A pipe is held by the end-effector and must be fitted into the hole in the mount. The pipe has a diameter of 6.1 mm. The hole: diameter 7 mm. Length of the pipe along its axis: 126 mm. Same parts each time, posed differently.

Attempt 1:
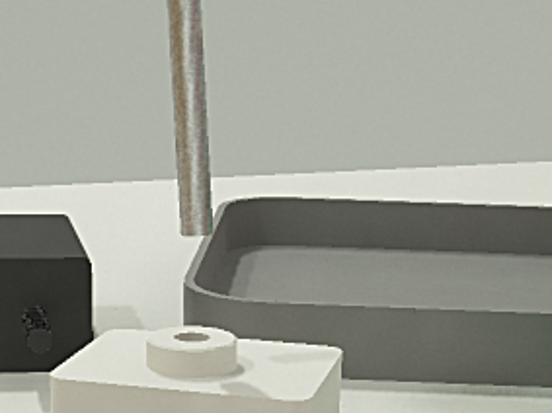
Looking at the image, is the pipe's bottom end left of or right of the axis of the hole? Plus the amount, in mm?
0.8 mm right

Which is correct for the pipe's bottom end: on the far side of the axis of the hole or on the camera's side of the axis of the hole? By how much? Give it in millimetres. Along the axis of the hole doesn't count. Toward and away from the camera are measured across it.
1.3 mm to the far side

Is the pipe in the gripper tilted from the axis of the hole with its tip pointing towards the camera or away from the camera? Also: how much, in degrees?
4° towards

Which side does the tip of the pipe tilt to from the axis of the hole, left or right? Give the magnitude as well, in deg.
4° right

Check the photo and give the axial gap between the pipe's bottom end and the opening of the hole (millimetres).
19.4

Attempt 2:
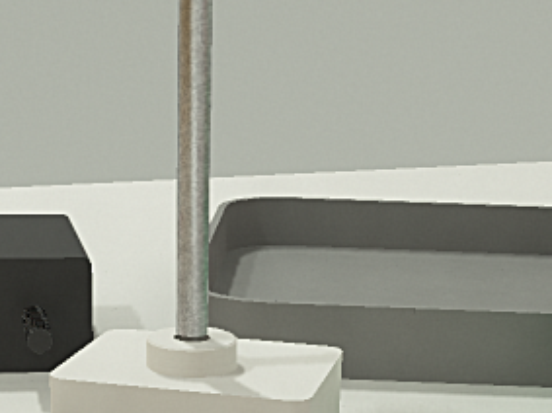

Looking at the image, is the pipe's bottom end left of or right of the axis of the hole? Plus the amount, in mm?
0.1 mm left

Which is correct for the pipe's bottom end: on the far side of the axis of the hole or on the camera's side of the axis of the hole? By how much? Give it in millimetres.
0.1 mm to the camera's side

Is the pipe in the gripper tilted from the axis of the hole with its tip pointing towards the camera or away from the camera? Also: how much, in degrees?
0°

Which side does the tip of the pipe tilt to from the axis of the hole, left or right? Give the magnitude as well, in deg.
0°

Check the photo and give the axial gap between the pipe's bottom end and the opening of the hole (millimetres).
0.9

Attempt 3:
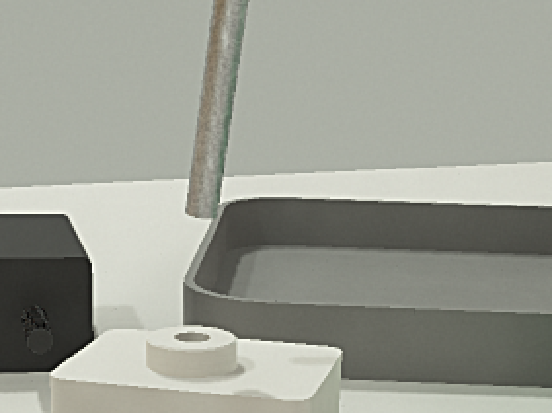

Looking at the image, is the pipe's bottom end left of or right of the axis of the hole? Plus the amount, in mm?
1.5 mm right

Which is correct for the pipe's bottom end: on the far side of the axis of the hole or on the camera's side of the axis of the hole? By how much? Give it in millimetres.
0.6 mm to the camera's side

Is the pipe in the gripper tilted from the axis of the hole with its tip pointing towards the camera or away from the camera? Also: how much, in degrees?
7° away

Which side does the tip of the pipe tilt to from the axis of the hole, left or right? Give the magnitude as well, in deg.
7° left

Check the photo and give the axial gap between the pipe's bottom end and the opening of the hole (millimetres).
23.6
